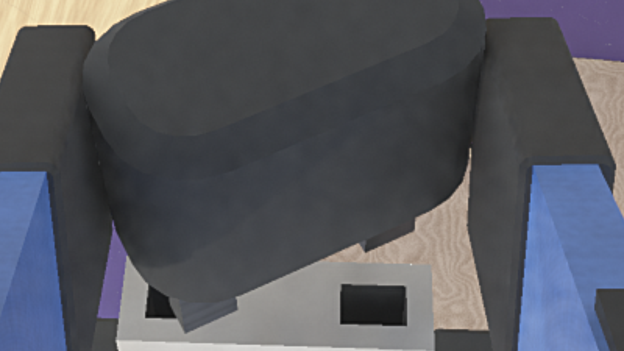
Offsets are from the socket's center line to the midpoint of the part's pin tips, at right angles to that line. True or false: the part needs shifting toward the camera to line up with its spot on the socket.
True

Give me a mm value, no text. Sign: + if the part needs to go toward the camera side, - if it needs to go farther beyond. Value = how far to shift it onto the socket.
1

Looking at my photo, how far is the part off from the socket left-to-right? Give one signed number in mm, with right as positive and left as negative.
+2 mm

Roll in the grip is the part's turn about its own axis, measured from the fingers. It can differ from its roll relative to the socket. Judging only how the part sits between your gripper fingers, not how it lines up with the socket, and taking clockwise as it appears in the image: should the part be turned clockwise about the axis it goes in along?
Yes

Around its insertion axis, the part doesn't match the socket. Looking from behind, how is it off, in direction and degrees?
Counter-clockwise by 29°
